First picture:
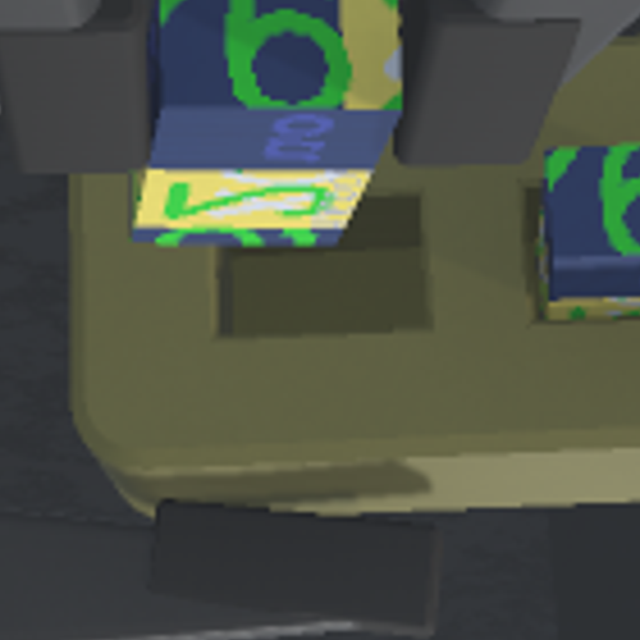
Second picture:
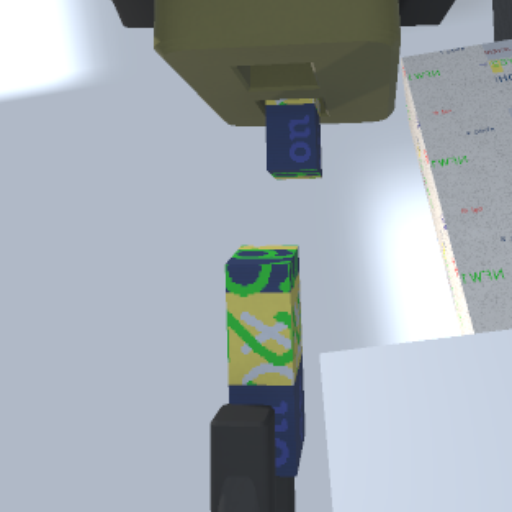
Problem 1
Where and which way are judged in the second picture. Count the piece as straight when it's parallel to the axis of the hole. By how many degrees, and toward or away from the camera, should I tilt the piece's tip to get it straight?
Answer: 12 degrees, away from the camera.
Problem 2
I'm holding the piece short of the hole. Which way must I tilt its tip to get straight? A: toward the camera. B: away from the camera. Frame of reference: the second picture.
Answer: B
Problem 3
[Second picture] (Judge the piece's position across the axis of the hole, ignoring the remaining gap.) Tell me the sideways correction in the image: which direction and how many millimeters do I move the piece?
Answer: Right, 2.7 mm
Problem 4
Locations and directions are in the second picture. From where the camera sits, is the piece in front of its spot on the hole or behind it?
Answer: in front
